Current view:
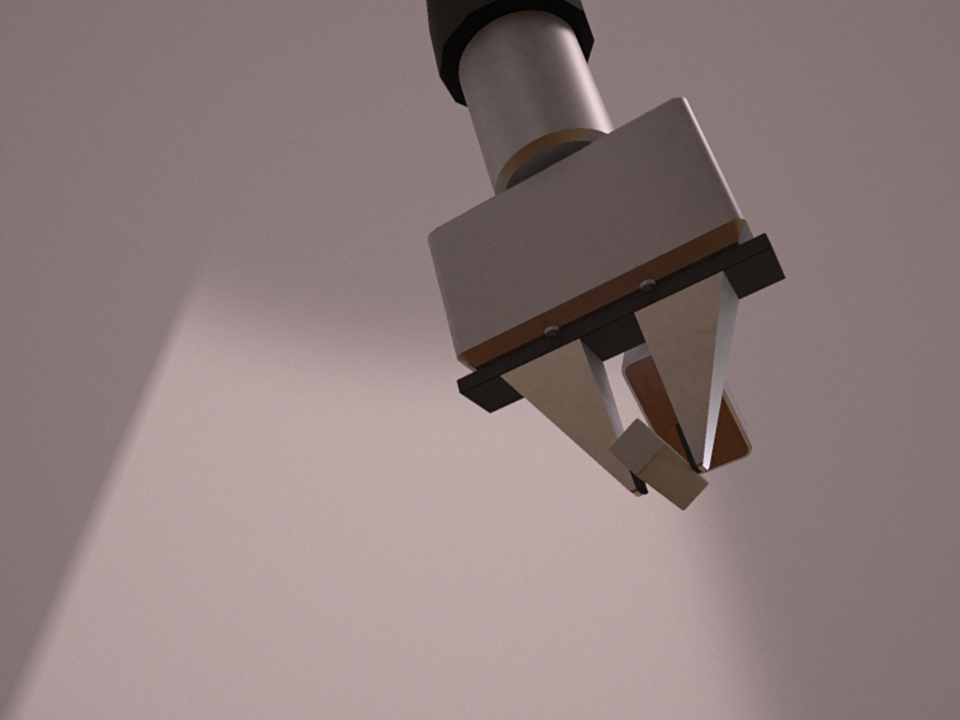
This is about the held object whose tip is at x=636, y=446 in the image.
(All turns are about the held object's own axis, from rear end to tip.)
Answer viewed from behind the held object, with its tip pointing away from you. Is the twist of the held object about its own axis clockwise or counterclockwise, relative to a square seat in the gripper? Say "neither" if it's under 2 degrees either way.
clockwise
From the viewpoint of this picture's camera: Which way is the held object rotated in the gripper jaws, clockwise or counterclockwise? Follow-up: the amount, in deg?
counterclockwise, 27 degrees
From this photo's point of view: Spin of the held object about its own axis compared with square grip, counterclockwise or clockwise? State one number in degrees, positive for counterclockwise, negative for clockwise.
27
